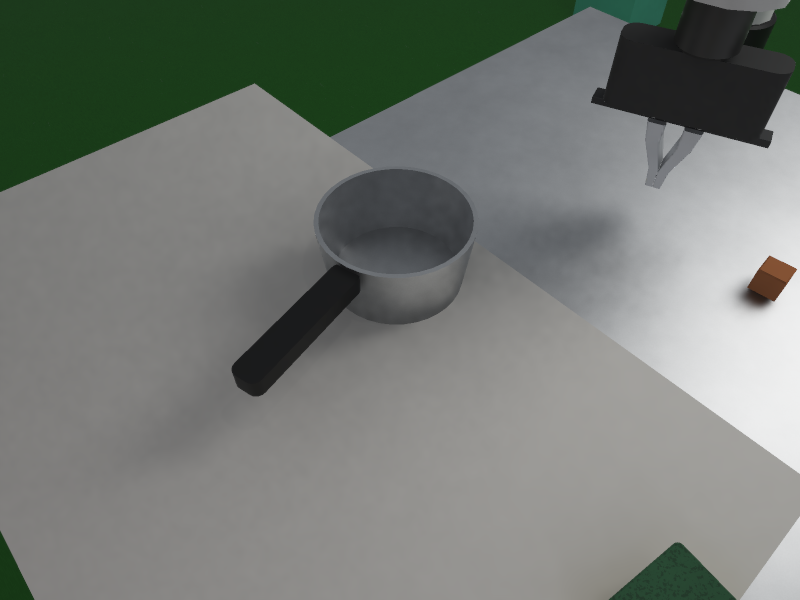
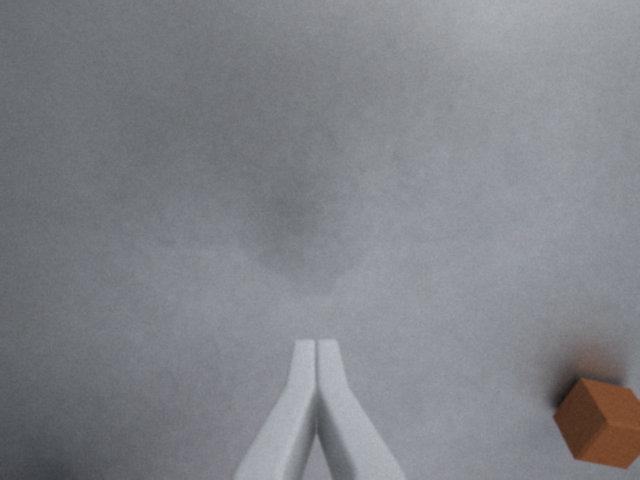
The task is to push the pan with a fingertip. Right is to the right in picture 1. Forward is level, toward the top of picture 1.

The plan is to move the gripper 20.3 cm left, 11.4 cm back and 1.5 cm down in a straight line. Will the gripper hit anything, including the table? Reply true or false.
true
